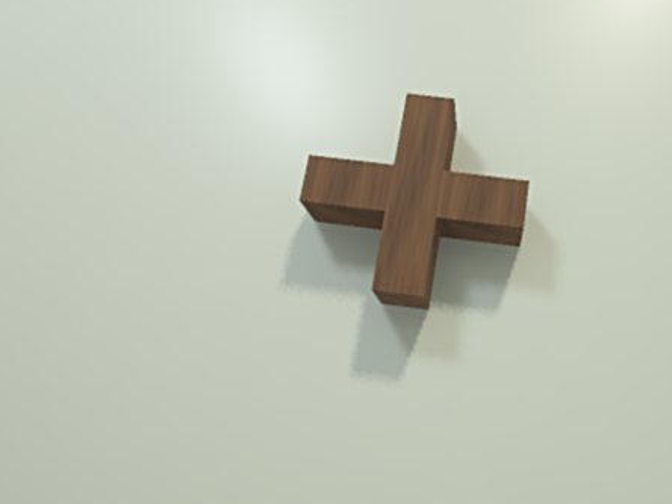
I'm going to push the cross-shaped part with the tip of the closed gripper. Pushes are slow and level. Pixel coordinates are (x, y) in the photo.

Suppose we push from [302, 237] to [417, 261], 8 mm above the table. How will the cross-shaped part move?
It slides, and turns counterclockwise by about 20° (seen from above).

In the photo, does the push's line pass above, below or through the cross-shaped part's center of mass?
Below it

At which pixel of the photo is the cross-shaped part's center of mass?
[417, 202]

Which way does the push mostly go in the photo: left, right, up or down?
right
